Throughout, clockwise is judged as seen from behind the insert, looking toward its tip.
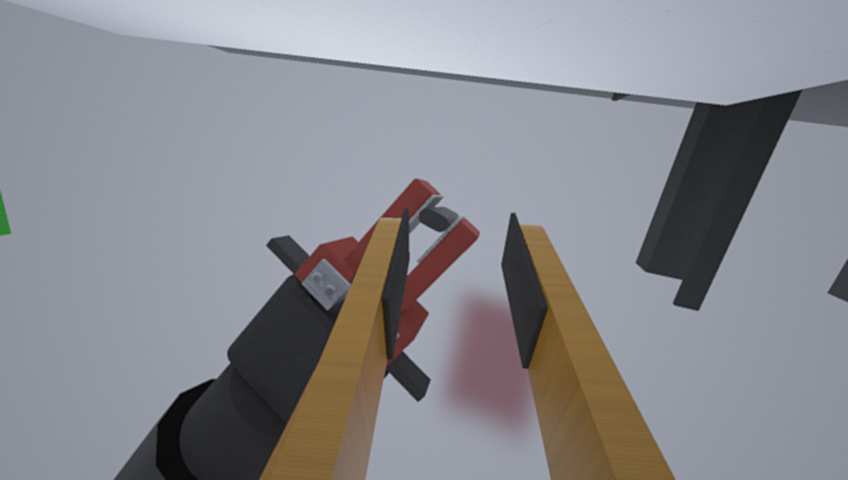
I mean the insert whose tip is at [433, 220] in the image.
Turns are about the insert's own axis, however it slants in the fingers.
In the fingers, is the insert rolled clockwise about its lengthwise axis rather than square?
Yes
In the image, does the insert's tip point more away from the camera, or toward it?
Toward
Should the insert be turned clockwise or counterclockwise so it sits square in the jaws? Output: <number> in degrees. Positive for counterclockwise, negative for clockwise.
17
